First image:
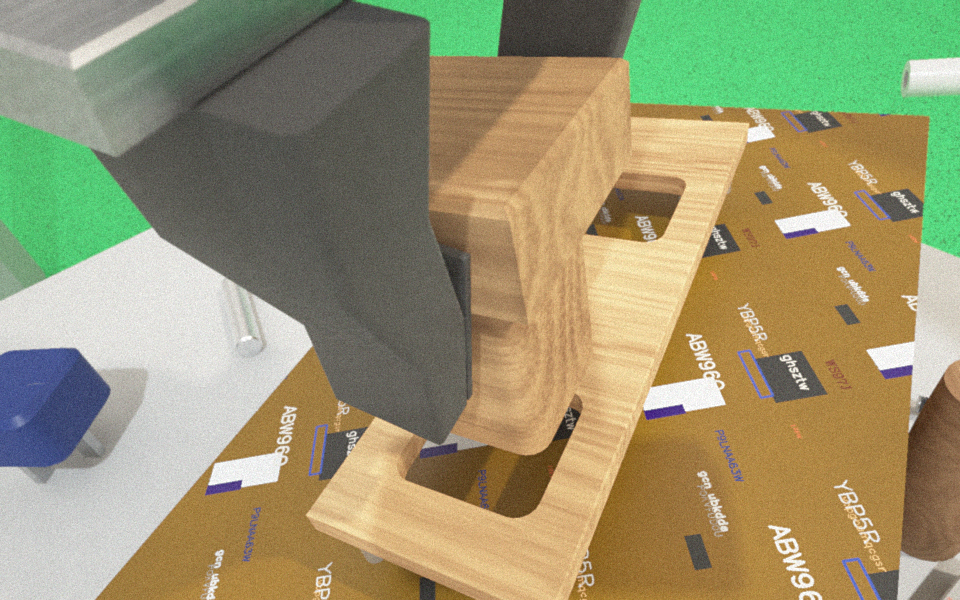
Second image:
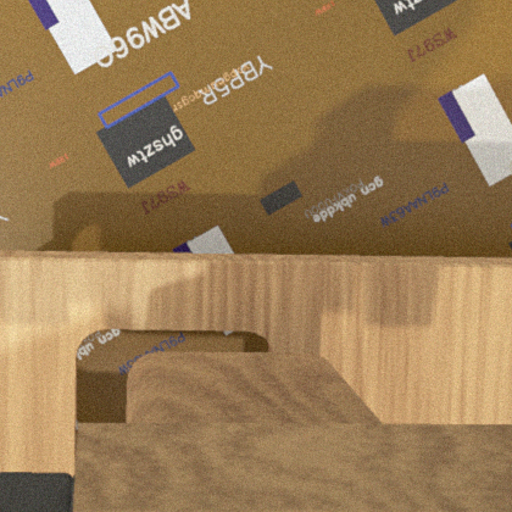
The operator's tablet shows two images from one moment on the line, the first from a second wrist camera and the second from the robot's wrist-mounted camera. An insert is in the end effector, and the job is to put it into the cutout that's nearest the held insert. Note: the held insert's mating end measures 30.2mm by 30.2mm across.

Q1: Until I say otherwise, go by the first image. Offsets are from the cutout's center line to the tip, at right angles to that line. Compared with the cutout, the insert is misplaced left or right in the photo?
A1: Right
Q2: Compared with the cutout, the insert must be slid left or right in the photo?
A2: Left
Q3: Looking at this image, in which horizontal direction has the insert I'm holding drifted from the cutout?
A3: To the right.
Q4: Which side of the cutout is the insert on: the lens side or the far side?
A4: the far side
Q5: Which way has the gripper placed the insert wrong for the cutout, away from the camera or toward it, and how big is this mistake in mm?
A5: Away from the camera, 5.7 mm.
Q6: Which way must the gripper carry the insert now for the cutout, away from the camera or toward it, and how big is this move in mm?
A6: Toward the camera, 5.7 mm.
